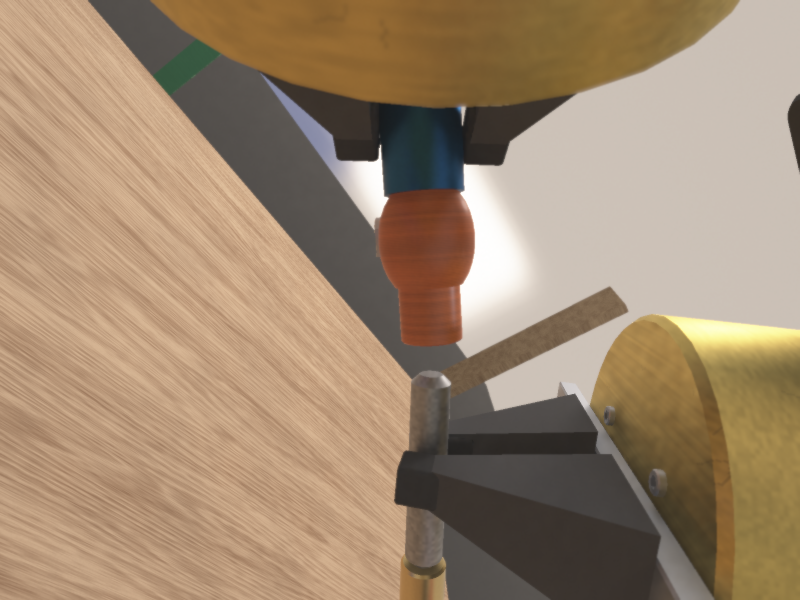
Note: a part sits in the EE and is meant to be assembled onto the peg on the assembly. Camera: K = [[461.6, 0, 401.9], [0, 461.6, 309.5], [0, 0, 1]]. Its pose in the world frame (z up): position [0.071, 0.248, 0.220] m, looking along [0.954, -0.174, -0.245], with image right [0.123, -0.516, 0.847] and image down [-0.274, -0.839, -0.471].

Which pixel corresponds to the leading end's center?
(432,339)
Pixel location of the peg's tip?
(431,374)
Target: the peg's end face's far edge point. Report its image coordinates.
(431,370)
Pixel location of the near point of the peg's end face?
(431,377)
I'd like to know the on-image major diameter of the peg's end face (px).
23 px
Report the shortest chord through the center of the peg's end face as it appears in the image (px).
7 px
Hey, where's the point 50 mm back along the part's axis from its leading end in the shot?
(420,121)
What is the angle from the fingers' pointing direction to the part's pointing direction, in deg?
59°
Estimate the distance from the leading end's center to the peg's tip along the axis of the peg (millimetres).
7.7 mm
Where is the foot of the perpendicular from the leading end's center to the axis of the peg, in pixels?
(432,342)
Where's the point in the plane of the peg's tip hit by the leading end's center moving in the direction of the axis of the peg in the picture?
(430,370)
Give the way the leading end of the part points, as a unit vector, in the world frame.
[-0.13, -0.89, -0.45]
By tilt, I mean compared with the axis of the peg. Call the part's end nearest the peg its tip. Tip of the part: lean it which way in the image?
Left
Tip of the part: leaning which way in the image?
Right
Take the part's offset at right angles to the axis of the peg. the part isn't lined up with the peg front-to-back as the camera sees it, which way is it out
back, away from the camera
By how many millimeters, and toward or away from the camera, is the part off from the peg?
2.9 mm away from the camera.
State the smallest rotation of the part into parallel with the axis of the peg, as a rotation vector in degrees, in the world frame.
[5, -1, 0]
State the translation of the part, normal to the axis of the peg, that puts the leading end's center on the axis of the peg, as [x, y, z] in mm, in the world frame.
[-2.9, 0.1, 0.5]
